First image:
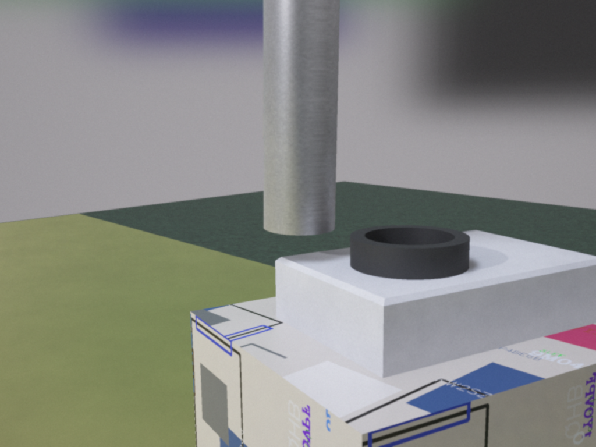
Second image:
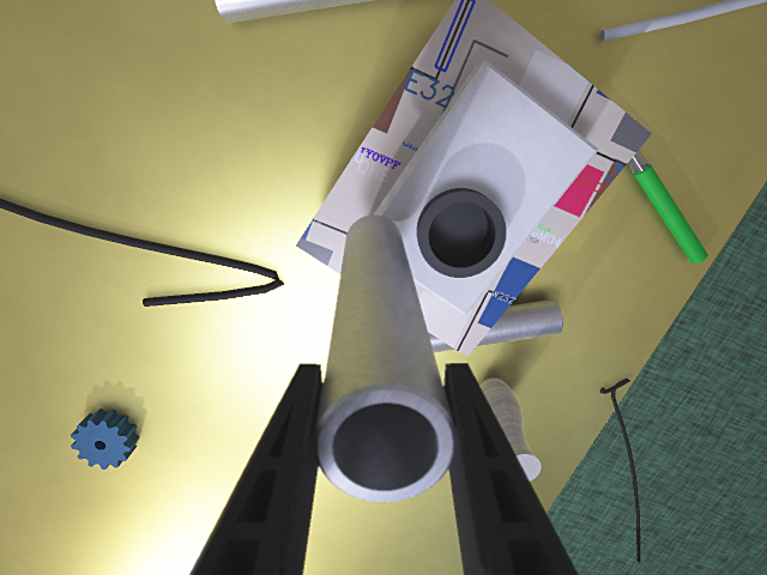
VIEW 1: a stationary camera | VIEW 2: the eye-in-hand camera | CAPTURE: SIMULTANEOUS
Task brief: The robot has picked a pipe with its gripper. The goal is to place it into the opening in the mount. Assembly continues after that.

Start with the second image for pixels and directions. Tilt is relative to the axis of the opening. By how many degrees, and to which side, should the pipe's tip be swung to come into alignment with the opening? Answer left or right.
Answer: 2 degrees, right
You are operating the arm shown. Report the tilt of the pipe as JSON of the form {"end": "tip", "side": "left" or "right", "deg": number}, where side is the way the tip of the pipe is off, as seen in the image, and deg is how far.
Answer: {"end": "tip", "side": "left", "deg": 2}
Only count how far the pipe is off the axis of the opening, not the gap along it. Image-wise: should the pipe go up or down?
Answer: Up
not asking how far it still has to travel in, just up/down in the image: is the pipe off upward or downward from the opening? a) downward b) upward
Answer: a
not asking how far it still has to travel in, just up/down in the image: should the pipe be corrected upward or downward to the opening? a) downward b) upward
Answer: b
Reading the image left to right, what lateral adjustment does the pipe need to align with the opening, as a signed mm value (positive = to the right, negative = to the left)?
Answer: +38 mm
